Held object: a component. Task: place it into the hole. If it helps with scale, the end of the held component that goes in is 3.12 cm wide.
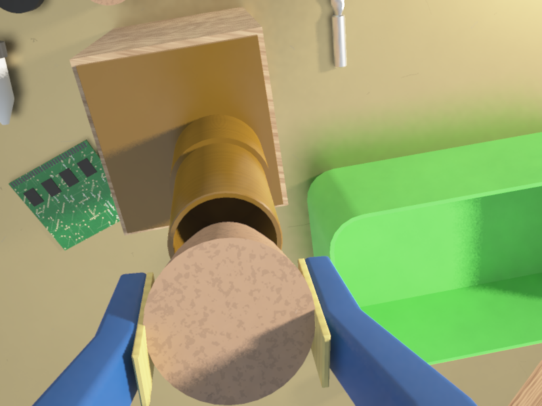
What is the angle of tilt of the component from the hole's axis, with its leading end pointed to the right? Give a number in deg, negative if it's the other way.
0
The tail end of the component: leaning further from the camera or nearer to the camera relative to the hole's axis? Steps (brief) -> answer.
If it were straight, the component would be seen about 32° from end-on
It's seen about 13° from end-on
Its tail end leans 32 - 13 = 19° nearer to the camera, so its leading end points further from the camera
Answer: nearer
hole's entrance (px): (225,244)
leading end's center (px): (227,270)
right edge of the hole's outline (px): (277,239)
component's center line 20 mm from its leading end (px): (229,289)
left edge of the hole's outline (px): (173,249)
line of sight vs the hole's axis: 29 degrees
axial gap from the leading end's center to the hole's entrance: 14.9 mm
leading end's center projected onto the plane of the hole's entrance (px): (225,244)
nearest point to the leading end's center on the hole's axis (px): (228,270)
